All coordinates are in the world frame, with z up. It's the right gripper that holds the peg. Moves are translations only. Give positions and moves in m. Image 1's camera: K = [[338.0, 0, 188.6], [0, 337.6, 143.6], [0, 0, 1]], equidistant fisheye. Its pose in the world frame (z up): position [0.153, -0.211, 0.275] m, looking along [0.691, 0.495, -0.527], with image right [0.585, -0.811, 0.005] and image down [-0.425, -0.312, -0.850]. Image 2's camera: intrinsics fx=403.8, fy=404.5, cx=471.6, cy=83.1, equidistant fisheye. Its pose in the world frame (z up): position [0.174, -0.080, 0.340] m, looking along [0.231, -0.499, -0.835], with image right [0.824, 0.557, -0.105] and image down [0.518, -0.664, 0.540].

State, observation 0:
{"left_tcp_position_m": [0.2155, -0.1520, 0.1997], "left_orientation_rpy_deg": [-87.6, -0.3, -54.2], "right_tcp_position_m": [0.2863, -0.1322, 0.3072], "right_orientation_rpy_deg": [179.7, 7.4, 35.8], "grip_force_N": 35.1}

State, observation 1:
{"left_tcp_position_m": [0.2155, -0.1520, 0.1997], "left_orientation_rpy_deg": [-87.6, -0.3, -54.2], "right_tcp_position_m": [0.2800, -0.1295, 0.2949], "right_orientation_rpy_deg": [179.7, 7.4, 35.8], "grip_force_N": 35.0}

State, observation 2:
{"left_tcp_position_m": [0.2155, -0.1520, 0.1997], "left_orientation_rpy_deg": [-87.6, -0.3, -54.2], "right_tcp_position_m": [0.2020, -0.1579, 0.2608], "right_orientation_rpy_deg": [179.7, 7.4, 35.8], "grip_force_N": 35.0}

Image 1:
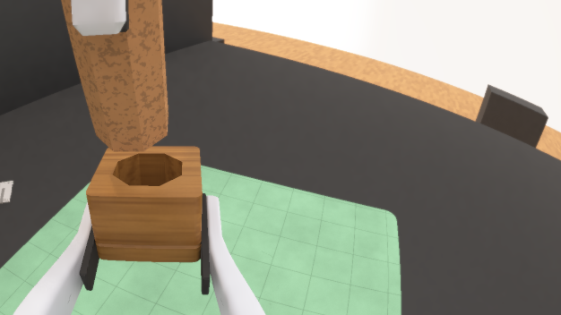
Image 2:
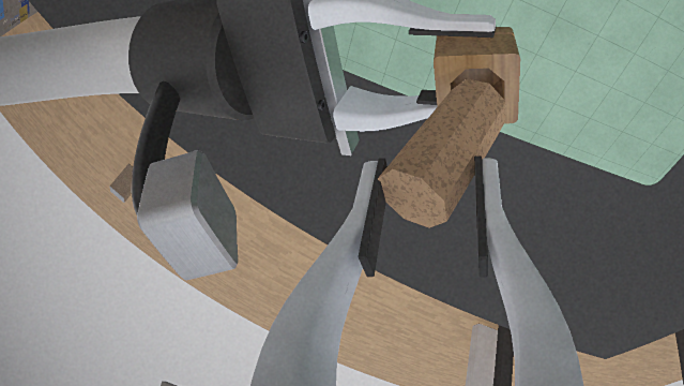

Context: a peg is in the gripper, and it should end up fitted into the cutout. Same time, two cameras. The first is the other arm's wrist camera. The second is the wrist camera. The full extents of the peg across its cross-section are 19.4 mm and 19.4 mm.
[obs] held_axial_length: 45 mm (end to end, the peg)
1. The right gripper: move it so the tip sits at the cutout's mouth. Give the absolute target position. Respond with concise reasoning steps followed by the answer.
Now at [0.2020, -0.1579, 0.2608]
Move by [0.0009, -0.0039, -0.0136]
x: 0.2020 + 0.0009 = 0.2029
y: -0.1579 - 0.0039 = -0.1618
z: 0.2608 - 0.0136 = 0.2472
Answer: [0.2029, -0.1618, 0.2472]

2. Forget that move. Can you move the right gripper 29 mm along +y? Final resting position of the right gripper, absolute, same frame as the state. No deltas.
[0.2020, -0.1289, 0.2608]

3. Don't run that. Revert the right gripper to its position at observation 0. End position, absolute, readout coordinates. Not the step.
[0.2863, -0.1322, 0.3072]
